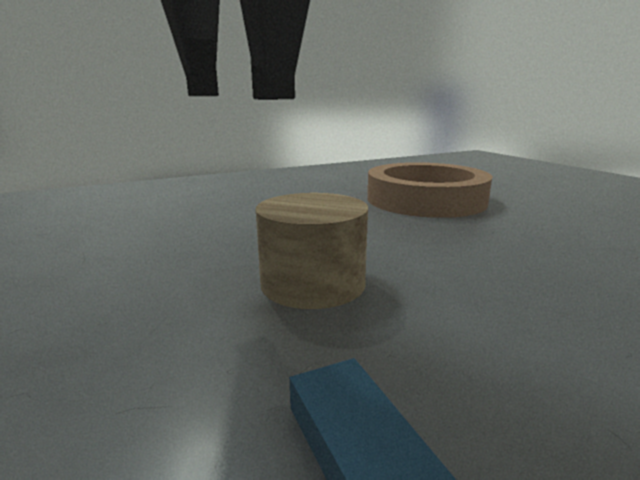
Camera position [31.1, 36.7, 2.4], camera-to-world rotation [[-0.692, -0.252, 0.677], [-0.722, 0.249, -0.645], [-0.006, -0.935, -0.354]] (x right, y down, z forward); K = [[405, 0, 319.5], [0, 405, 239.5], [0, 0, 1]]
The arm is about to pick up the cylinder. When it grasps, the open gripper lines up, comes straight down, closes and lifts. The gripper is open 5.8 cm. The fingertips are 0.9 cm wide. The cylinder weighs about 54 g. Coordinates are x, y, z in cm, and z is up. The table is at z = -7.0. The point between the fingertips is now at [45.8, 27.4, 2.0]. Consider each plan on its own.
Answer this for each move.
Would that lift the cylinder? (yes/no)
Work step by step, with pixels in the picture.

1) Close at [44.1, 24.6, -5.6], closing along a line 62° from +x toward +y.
Open fingertips: [256, 273] and [373, 258]
Their height above the table: 1.4 cm
Way in: clear.
The fingers overlap it by 2.7 cm from their tips.
Width at the pads: 5.2 cm
Once gripped, the pads press on it about 10° from head-on.
Weight: about 54 g
Center of mass: [312, 245], 0.9 cm horizontally from the middle of where it's gripped
The pads can hold that.
Answer: yes

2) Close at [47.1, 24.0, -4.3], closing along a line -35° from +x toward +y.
Open fingertips: [281, 208] and [290, 243]
Their height above the table: 2.7 cm
Way in: a finger hits the cylinder at [301, 220].
Answer: no

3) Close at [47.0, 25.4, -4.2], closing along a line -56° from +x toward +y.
Open fingertips: [241, 249] and [281, 211]
Their height above the table: 2.8 cm
Way in: clear.
The fingers overlap it by 1.3 cm from their tips.
They meet a corner or a slope.
That's too steep for friction to hold.
Answer: no
